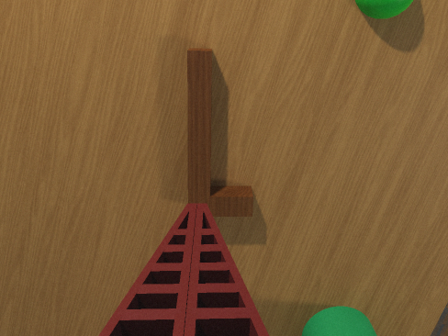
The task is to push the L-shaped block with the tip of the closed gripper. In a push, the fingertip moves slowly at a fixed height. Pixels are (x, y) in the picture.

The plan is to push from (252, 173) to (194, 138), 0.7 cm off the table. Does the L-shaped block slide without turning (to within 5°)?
Yes

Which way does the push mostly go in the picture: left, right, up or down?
left
